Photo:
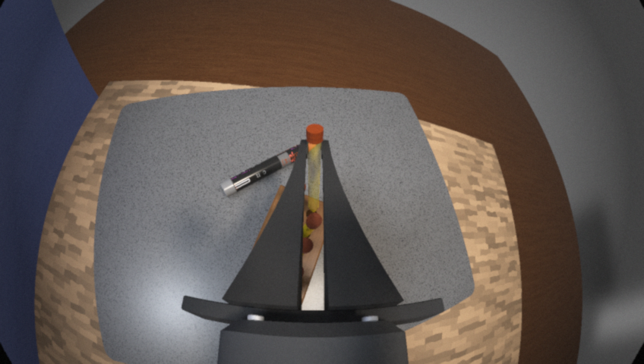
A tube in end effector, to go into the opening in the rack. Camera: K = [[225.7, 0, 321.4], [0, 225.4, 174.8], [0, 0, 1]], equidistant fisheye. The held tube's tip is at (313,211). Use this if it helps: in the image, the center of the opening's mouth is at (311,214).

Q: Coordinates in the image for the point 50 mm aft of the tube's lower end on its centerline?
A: (314,171)

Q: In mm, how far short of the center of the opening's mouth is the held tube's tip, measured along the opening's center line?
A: Hard to tell at this size: roughly 0 to 20 mm. A closer look would settle it.

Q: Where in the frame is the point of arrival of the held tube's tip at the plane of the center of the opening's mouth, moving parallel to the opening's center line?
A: (311,214)

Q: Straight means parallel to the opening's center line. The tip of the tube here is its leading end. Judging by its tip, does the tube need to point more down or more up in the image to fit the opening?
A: up

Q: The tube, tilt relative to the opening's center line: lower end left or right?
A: right

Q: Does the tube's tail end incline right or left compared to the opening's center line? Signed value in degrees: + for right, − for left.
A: -9.8

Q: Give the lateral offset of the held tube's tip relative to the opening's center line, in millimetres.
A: 0.0 mm
